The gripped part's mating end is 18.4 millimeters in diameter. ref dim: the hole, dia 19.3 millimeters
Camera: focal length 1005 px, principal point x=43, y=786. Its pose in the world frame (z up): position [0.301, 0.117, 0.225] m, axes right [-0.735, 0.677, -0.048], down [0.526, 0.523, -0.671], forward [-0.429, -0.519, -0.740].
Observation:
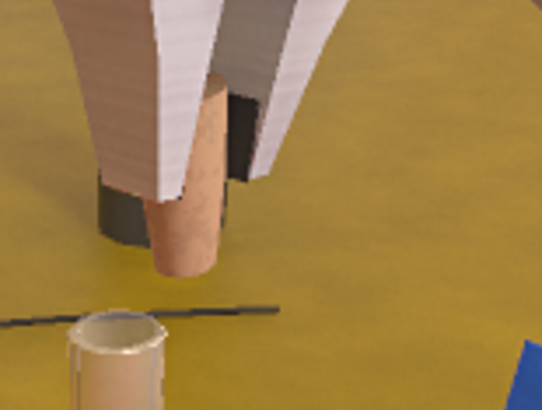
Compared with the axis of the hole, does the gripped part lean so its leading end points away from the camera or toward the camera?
Away
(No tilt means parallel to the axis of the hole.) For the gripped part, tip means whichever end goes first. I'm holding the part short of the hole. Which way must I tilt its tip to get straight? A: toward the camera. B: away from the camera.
A
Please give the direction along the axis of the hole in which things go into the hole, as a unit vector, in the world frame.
[0.00, 0.00, -1.00]
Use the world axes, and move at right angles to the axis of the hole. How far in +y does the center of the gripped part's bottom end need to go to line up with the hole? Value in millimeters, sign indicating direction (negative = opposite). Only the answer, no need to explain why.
-13.0
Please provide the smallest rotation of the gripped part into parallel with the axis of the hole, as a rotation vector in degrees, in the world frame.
[-1, -7, 0]
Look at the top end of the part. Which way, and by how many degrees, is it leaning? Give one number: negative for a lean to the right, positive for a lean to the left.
+5°
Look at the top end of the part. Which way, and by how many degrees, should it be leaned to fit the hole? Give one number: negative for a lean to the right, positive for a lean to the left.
-5°
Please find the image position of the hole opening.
x=116, y=330
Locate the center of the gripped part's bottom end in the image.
x=185, y=262
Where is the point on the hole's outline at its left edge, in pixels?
x=77, y=330
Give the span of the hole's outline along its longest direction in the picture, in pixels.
78 px
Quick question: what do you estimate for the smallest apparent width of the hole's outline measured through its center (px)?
34 px
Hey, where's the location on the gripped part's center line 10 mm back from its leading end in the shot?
x=183, y=217
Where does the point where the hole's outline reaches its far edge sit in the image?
x=118, y=313
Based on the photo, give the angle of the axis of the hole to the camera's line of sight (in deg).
66 deg
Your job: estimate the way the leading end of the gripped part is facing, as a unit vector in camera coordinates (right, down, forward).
[0.14, 0.61, 0.78]
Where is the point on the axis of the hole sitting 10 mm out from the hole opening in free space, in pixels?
x=116, y=288
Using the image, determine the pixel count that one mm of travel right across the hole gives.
4.1
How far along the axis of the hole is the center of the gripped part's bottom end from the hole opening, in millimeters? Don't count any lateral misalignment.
16.3 mm
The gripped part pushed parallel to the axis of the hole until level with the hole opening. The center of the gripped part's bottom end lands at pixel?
x=181, y=333
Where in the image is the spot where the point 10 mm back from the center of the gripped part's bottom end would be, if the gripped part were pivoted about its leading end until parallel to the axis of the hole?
x=187, y=215
